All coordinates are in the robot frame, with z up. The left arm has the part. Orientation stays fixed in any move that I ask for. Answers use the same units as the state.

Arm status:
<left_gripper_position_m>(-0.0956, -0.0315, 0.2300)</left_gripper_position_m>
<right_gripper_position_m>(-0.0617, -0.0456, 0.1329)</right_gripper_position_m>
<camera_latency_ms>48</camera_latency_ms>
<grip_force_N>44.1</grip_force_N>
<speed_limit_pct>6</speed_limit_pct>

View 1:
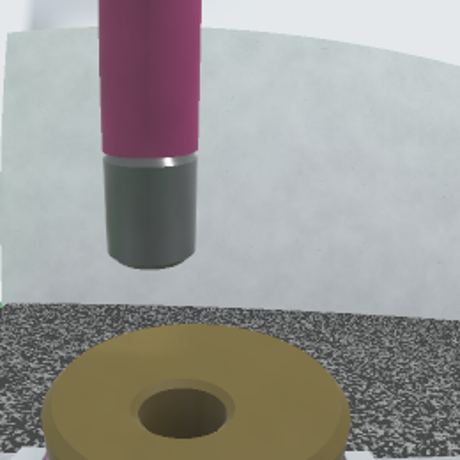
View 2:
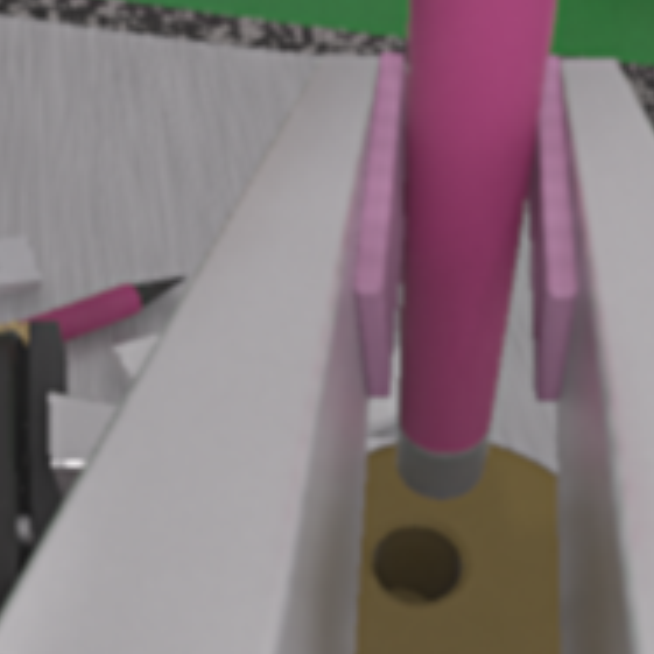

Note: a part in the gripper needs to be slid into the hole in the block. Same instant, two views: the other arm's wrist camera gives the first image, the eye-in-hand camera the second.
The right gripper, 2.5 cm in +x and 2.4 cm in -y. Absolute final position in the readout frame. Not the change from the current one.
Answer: (-0.0367, -0.0696, 0.1329)
